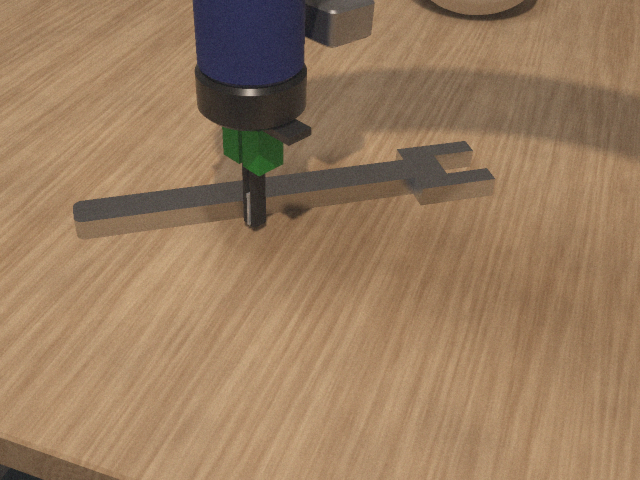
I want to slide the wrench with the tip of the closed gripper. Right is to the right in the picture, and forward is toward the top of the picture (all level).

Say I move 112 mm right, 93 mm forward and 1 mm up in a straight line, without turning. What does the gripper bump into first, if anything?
The wrench
